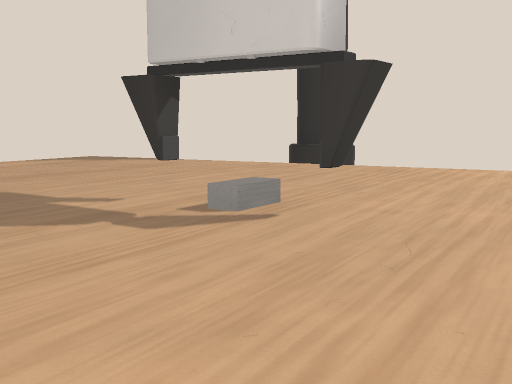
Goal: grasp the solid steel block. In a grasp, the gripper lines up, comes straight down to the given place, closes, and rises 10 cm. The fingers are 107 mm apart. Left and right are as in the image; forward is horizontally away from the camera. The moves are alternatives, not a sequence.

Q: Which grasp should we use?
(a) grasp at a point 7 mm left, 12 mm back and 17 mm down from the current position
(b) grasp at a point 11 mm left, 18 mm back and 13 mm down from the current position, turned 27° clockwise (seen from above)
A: (a)
